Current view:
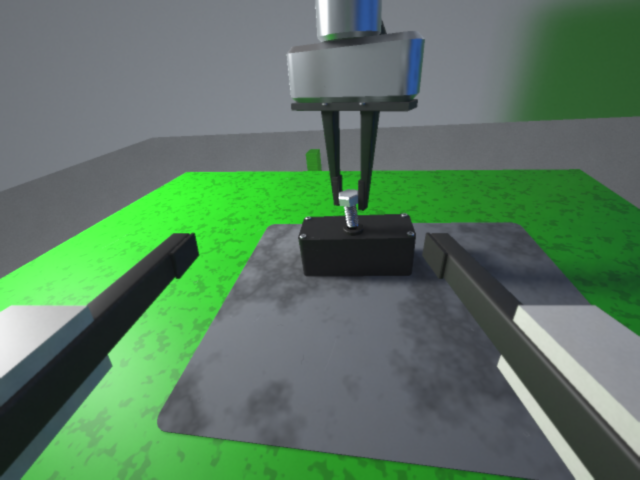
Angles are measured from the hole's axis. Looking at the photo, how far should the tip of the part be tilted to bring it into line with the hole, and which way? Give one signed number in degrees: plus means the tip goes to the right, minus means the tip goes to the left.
-6°
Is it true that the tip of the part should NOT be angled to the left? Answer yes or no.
no
